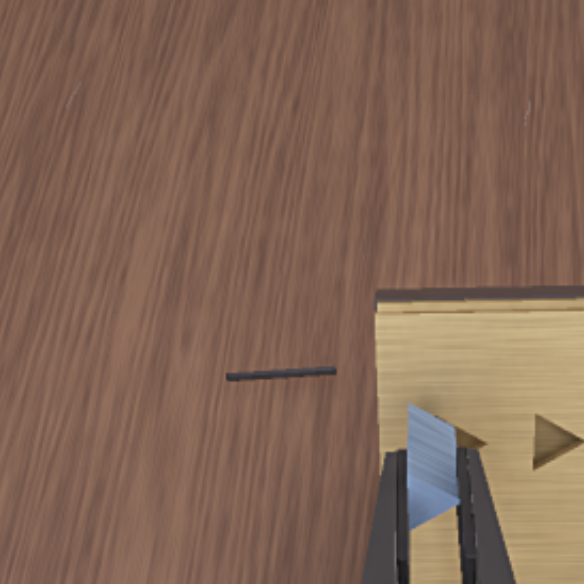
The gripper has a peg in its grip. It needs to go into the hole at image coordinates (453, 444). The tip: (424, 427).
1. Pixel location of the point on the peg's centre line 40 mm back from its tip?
(426, 497)
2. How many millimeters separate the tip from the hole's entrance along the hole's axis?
6.7 mm
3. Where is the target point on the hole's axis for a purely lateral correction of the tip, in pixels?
(454, 453)
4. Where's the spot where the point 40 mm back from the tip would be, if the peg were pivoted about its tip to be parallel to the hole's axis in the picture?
(428, 489)
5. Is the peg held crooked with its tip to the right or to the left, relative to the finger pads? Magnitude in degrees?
0 degrees
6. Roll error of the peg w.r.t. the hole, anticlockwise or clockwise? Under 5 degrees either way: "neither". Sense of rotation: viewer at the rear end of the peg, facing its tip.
neither
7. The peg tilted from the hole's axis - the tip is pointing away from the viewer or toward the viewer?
toward
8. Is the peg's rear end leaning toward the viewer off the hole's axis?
no
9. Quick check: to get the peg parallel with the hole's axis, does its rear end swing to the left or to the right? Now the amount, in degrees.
right, 1 degree
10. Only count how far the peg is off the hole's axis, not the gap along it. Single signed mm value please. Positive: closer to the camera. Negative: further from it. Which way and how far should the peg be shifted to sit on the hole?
-7.7
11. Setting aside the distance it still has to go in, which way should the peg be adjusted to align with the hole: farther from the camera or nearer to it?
Farther
